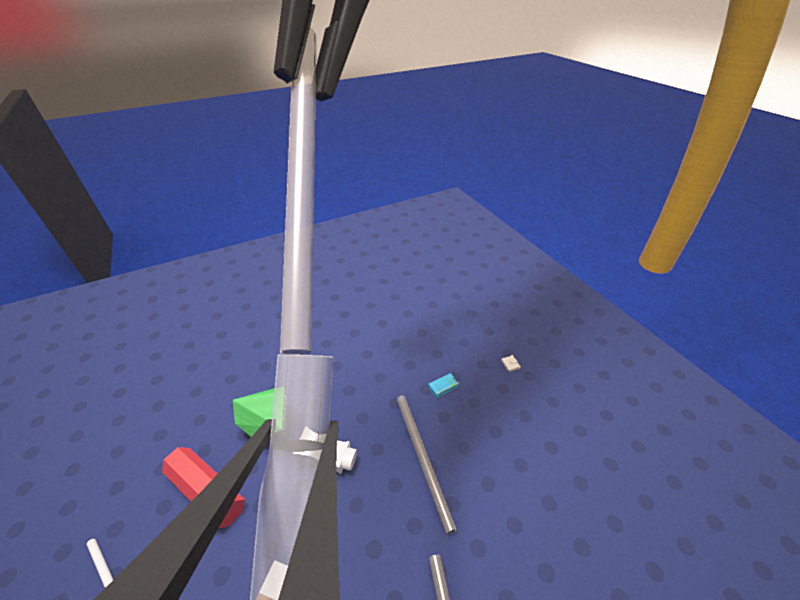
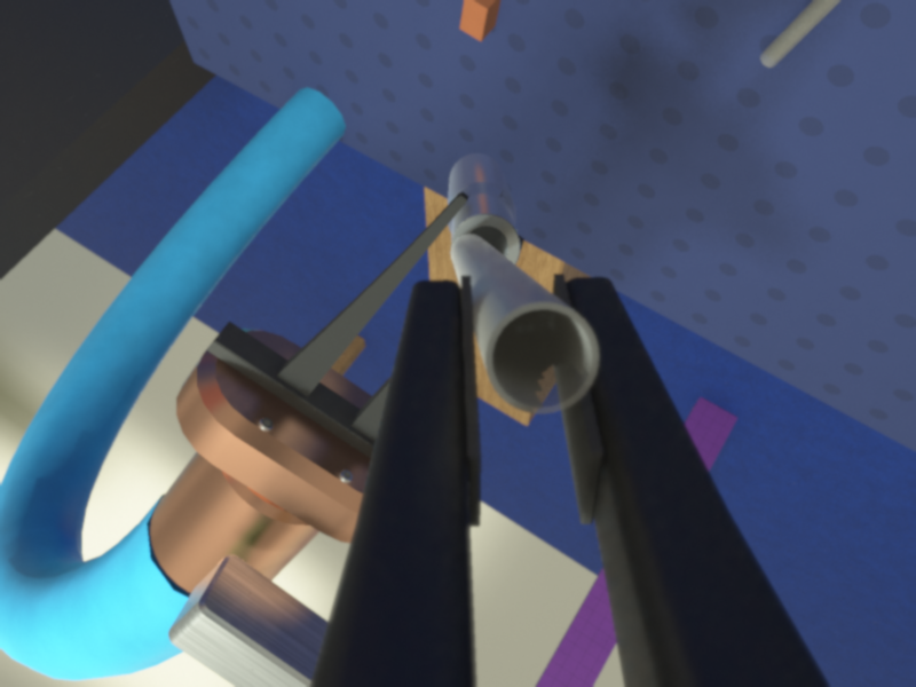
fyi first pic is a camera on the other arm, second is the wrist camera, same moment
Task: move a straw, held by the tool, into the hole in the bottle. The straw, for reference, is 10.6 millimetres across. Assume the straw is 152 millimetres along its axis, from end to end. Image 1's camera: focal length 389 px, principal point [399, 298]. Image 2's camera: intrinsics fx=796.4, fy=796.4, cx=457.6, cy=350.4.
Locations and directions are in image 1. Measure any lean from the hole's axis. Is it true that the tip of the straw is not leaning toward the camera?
No

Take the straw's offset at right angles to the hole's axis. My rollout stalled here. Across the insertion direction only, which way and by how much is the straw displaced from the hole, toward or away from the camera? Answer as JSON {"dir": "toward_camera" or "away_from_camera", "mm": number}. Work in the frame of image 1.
{"dir": "toward_camera", "mm": 3.1}

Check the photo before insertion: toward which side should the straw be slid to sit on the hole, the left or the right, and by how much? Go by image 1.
The right, 3.6 mm

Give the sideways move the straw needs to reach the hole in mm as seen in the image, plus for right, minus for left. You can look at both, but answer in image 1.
+3.6 mm

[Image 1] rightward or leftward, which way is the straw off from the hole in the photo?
leftward

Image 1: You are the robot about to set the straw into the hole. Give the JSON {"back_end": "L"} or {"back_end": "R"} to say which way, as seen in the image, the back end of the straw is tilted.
{"back_end": "L"}

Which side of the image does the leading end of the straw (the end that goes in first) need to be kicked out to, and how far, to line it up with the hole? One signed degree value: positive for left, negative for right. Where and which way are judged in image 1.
3°
